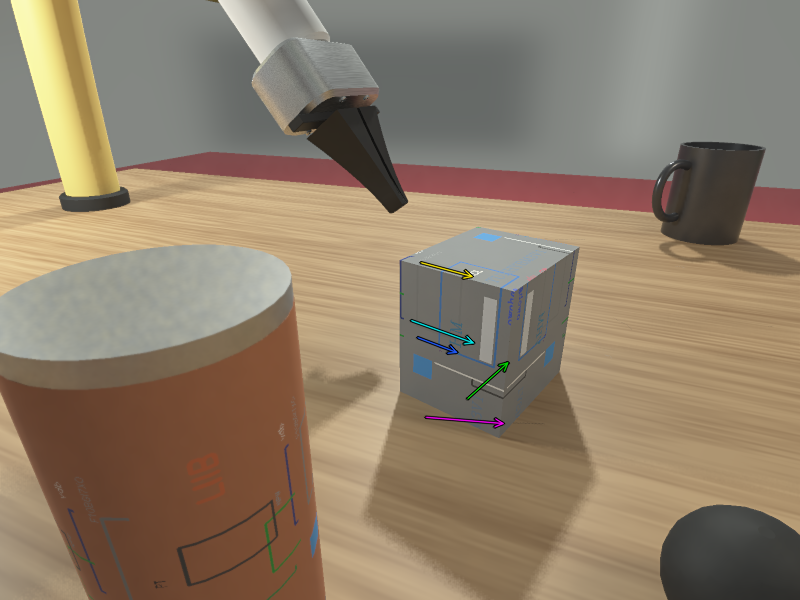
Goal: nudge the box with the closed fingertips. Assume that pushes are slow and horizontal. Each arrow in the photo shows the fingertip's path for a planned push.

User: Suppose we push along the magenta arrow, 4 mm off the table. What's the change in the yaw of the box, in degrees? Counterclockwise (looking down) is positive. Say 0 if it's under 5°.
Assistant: 17

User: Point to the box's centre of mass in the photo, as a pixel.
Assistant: (487, 321)
